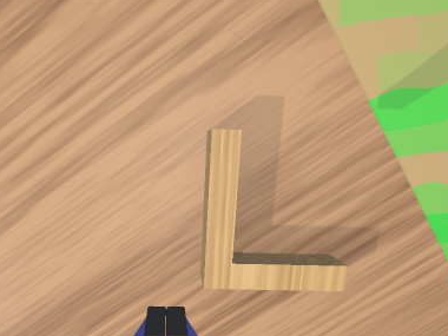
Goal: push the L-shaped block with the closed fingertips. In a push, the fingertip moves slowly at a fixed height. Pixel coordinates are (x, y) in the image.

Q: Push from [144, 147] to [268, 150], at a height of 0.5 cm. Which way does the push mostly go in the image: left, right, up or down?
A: right

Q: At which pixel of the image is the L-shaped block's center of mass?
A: [246, 237]

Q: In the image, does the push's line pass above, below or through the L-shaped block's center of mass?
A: Above it

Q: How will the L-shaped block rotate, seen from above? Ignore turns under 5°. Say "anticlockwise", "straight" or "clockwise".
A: clockwise
